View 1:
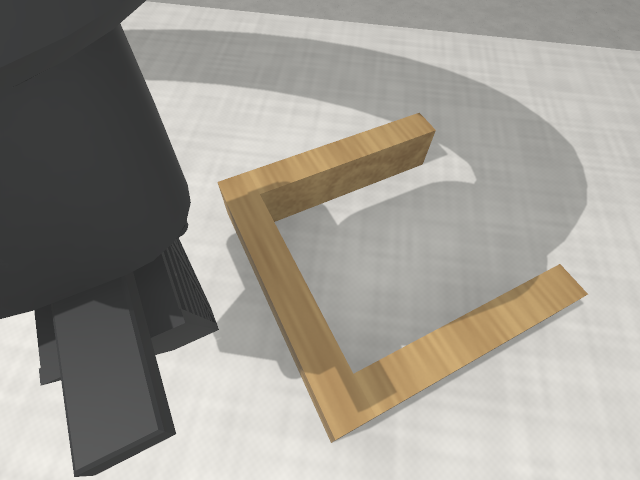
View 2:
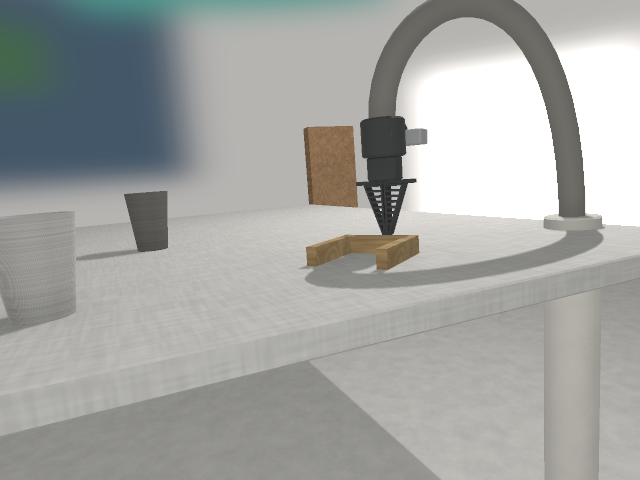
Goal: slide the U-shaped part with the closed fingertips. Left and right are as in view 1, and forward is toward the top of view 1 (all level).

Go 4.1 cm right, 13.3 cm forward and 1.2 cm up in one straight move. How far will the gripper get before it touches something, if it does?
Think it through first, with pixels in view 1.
Path of the gripper's tip: (192, 326) to (305, 81)
Height above the table: 2.2 cm to 3.4 cm
After 3.3 cm, a finger hits the U-shaped part at (242, 235).
Answer: About 3.3 cm
